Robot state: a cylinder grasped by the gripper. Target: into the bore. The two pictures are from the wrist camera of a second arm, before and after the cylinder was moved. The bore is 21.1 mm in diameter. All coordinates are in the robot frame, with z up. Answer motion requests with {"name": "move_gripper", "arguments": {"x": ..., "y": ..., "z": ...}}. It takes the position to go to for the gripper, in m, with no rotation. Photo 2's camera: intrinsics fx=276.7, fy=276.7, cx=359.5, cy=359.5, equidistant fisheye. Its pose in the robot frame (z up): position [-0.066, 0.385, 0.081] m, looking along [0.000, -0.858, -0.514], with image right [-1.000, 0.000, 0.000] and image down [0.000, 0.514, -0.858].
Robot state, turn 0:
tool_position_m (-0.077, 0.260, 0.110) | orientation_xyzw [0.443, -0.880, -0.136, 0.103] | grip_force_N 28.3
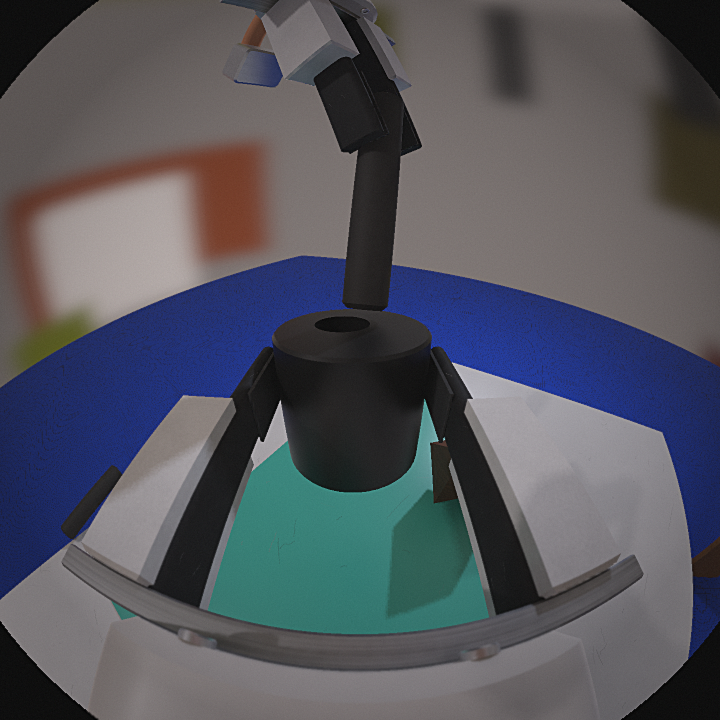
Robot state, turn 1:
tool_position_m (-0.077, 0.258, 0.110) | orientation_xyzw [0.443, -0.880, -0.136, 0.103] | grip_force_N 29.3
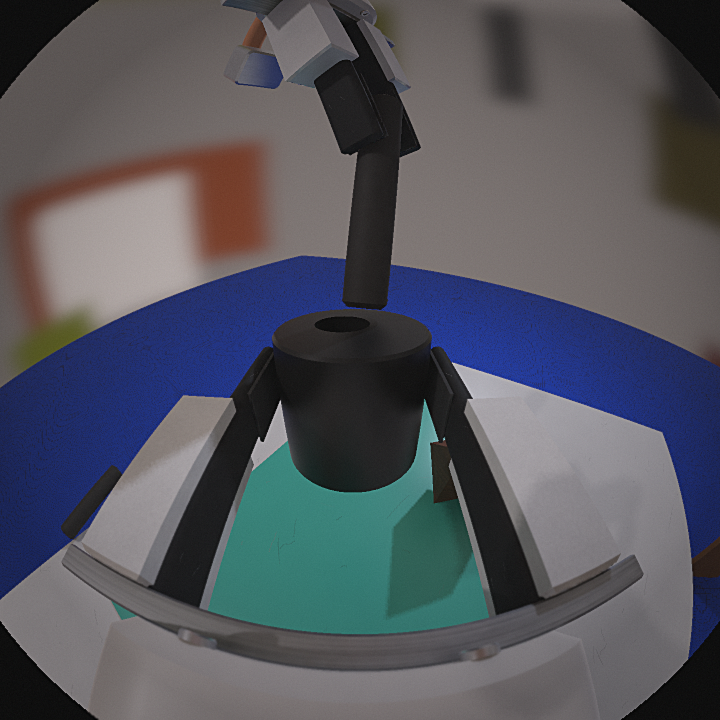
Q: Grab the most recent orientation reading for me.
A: [0.443, -0.880, -0.136, 0.103]
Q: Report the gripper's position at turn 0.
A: (-0.077, 0.260, 0.110)
